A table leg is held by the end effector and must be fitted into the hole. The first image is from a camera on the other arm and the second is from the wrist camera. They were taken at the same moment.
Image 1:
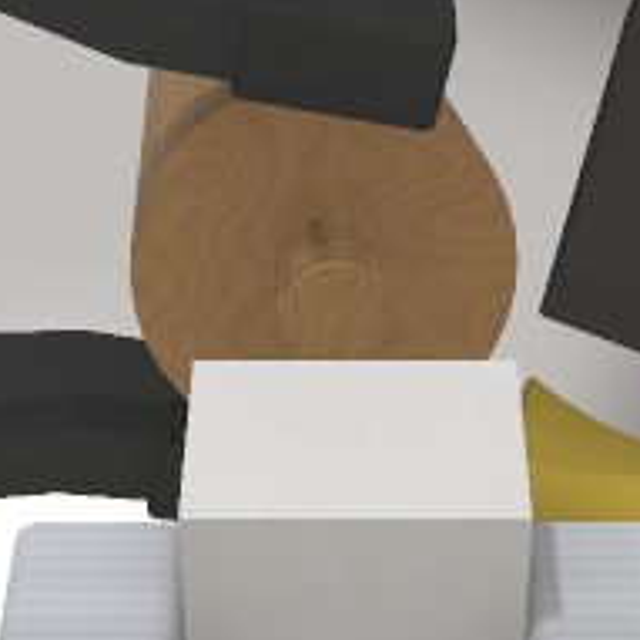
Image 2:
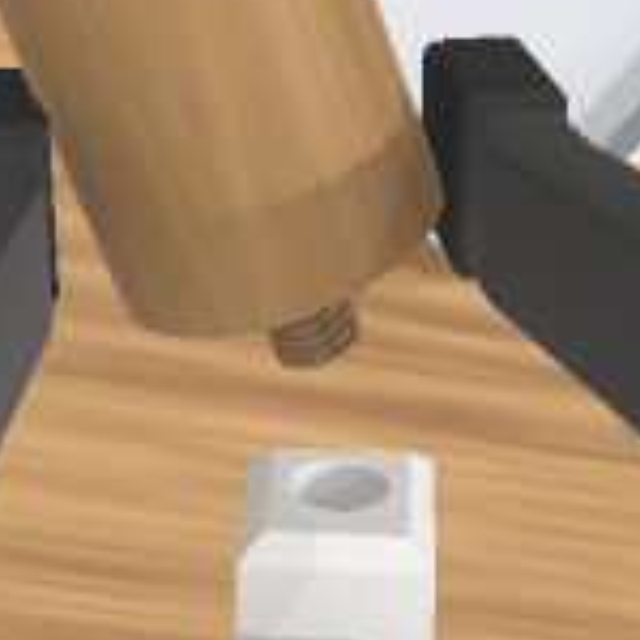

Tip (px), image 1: (336, 317)
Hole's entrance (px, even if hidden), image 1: (370, 444)
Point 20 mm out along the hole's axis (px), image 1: (368, 256)
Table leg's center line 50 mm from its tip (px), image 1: (295, 141)
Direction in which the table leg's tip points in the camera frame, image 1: [0.08, 0.30, -0.95]
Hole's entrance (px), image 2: (340, 484)
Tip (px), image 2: (320, 345)
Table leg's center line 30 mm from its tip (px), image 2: (201, 43)
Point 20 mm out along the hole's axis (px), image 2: (343, 288)
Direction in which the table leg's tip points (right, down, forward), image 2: [0.39, 0.82, 0.43]
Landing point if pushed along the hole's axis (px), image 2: (318, 496)
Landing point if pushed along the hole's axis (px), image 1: (334, 467)
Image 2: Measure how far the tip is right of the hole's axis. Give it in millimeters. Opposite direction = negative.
-1.9
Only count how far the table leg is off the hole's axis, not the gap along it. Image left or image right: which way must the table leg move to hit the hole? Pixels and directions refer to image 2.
Image right
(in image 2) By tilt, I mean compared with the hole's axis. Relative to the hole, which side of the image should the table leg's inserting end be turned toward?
Left
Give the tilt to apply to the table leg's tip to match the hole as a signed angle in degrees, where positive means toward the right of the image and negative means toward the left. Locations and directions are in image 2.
-18.8°
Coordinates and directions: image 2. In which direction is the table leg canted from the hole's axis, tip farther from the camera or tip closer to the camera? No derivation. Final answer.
Farther
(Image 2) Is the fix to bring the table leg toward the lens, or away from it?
Away from the lens, 2.2 mm.
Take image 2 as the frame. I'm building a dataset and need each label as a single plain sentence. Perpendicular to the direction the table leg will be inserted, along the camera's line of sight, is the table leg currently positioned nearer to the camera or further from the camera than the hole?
It is positioned nearer to the camera.
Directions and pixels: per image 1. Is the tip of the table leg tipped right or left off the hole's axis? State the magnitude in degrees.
Right, 4.7°
